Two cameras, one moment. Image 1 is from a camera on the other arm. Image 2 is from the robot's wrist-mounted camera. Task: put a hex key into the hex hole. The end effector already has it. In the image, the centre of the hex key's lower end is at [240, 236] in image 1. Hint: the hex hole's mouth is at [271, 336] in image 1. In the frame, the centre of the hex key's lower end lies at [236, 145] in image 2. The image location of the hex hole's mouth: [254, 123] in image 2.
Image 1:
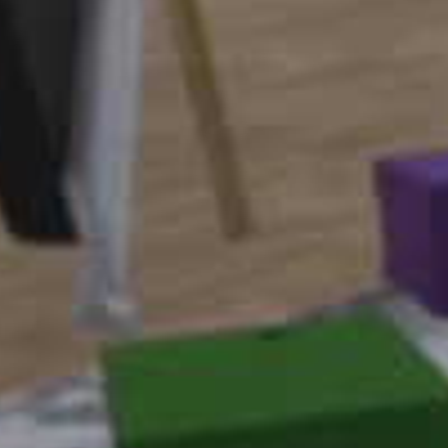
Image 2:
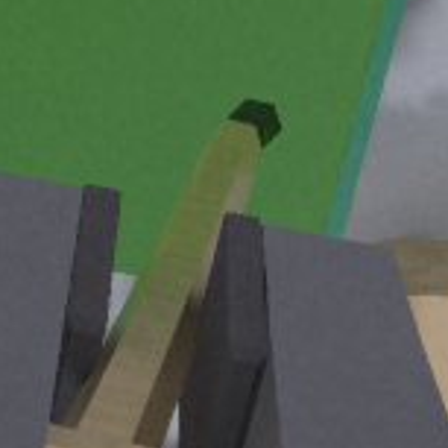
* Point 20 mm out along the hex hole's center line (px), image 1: [255, 182]
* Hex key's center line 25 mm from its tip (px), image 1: [189, 40]
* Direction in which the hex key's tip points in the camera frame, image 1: [0.21, 0.89, 0.41]
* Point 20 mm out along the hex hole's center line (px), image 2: [254, 214]
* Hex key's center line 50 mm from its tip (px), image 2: [156, 331]
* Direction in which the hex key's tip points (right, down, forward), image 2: [0.02, -0.11, 0.99]
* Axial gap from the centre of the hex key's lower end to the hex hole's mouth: 14 mm
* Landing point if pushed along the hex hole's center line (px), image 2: [237, 88]
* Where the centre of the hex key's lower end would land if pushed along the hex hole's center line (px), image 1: [252, 343]

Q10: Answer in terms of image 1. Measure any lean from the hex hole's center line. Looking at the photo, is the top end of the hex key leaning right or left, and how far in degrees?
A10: Left, 8°

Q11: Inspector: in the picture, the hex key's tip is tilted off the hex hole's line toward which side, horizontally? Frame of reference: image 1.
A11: Right

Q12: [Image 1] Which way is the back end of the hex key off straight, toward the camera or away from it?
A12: Toward the camera, by 7°.

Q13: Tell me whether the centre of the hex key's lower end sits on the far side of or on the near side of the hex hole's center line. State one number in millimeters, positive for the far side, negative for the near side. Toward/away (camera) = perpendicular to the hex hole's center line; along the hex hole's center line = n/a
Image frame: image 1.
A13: -2

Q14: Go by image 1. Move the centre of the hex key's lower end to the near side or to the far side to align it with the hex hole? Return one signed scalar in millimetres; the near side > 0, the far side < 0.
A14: -2

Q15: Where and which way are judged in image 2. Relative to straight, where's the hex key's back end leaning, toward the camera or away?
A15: It's leaning toward the camera.

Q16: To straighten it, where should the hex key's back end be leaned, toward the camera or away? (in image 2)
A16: It should be leaned away from the camera.
